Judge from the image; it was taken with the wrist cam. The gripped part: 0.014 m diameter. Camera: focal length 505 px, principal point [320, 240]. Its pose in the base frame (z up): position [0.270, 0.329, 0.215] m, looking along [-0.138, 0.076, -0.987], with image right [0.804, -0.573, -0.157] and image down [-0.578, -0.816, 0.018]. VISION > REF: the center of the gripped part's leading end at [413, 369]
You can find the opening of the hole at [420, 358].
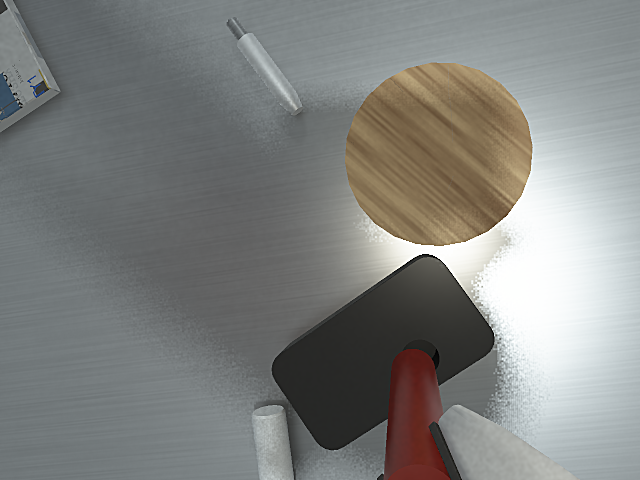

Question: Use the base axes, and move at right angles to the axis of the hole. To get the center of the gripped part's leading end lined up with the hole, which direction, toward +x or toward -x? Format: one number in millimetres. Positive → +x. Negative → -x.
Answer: 0.8

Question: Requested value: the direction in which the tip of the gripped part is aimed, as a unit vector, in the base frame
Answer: [0.04, 0.05, -1.00]

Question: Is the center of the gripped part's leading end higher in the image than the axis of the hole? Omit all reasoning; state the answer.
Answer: Yes

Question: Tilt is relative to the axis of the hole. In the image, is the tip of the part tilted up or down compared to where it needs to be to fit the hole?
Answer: up

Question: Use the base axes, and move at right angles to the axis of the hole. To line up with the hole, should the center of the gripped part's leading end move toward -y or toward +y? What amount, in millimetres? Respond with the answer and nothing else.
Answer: -y, 4.7 mm

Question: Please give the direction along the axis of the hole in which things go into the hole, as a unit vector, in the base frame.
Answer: [0.00, 0.00, -1.00]
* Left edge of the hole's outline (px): [401, 357]
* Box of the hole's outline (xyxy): [401, 339, 439, 377]
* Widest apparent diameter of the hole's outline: 39 px
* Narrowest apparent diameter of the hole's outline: 37 px
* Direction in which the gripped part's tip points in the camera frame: [0.16, -0.08, 0.98]
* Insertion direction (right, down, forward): [0.16, -0.02, 0.99]
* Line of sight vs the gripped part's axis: 19 degrees
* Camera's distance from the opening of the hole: 20.1 cm
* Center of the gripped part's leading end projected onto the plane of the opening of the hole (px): [411, 349]
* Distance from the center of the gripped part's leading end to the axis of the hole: 4.8 mm
